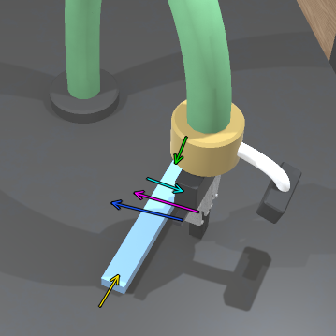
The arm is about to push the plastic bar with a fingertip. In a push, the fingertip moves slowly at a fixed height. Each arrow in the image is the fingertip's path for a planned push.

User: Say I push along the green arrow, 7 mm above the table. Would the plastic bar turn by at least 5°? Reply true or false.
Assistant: false
